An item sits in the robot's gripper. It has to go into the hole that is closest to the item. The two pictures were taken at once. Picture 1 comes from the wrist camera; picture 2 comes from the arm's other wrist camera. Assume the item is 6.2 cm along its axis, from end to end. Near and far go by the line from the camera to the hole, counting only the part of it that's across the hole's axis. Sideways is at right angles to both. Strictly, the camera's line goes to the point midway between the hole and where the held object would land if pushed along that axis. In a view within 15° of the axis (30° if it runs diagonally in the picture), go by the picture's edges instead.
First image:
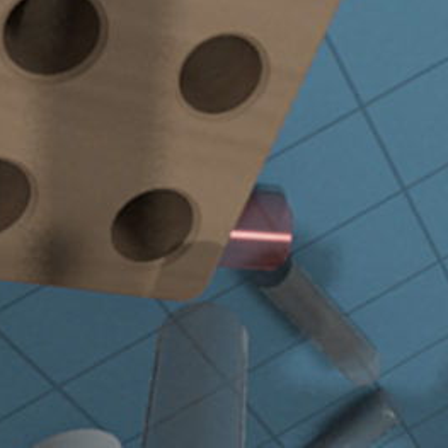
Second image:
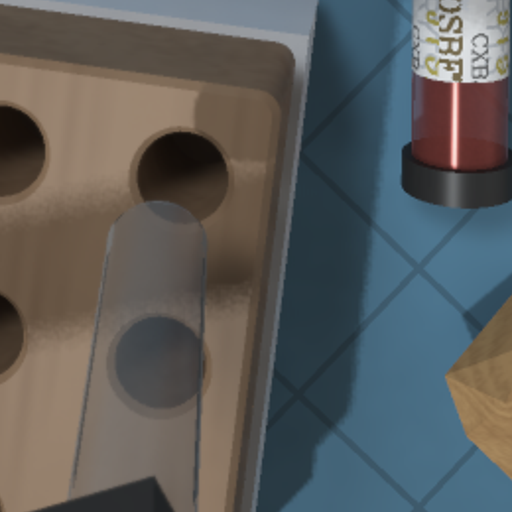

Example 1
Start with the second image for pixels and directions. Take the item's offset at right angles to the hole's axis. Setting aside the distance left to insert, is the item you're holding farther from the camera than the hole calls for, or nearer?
Nearer
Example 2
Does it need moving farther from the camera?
Yes.
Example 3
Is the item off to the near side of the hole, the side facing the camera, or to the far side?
near
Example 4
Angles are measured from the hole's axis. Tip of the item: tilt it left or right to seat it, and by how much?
Right by 15°
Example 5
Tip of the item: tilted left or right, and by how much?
Left by 15°
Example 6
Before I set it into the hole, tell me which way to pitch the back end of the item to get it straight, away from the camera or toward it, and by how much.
Toward the camera by 16°
